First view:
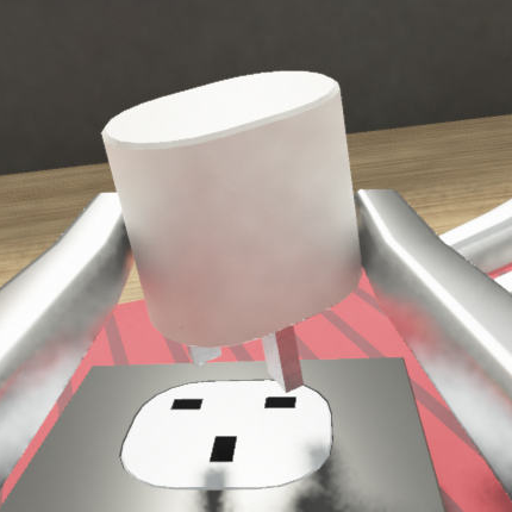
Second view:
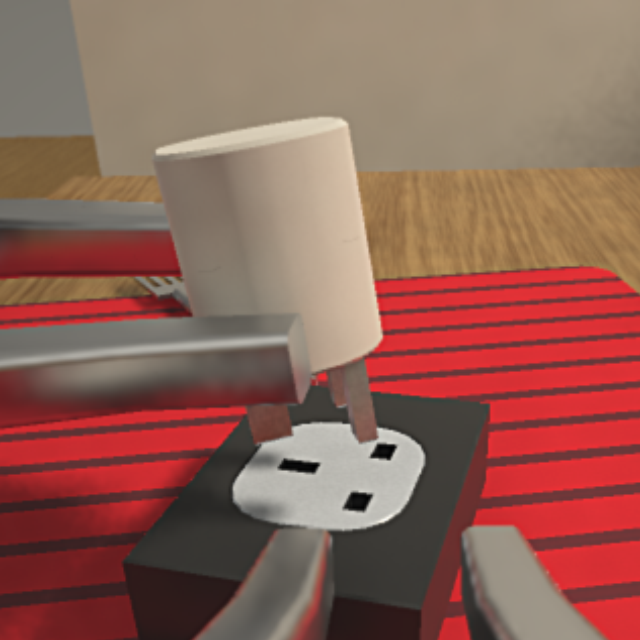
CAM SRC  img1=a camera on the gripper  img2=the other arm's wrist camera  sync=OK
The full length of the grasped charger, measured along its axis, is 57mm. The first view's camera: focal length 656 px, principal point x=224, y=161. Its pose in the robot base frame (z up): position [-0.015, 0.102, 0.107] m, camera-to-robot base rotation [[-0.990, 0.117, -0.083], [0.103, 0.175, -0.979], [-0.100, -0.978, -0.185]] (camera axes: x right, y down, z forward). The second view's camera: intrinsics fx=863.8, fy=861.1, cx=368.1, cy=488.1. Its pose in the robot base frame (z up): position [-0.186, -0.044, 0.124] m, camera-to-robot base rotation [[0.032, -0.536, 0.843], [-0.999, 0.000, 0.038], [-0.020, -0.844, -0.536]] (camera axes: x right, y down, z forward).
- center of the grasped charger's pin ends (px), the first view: x=269, y=361
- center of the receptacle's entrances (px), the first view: x=228, y=427
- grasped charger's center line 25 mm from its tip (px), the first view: x=249, y=257
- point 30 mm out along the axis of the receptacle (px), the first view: x=213, y=298
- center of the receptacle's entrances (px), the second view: x=330, y=470
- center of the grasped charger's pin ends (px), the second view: x=309, y=429
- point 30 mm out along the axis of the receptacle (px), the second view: x=324, y=345
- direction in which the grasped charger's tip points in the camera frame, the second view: [0.16, 0.88, 0.44]
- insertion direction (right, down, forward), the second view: [0.02, 0.84, 0.54]
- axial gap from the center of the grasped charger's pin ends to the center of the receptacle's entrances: 15.8 mm
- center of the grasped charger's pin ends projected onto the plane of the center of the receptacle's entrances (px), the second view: x=313, y=494
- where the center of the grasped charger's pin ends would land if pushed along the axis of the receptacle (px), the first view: x=275, y=428
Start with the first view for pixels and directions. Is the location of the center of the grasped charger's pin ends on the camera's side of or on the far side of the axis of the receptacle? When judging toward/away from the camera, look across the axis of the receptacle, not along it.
camera's side
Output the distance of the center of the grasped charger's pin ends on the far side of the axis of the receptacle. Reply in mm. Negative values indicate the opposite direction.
-2.2
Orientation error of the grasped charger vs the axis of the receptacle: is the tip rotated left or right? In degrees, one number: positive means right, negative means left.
4.9
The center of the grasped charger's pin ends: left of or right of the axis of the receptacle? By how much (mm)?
right, 10.3 mm
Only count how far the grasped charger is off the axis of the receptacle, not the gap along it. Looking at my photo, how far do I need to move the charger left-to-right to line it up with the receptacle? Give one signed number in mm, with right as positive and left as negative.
-10.3 mm
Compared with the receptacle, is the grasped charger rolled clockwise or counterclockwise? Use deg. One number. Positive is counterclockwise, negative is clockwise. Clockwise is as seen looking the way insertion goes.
29.1
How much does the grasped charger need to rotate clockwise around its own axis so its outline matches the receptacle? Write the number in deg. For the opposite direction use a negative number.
29.1
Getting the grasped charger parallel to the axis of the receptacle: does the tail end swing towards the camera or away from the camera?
away
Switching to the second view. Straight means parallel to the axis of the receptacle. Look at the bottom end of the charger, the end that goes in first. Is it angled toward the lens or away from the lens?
toward
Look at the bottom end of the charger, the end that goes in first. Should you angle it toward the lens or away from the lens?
away
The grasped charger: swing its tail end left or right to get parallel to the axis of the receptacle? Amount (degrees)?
right, 7.8 degrees
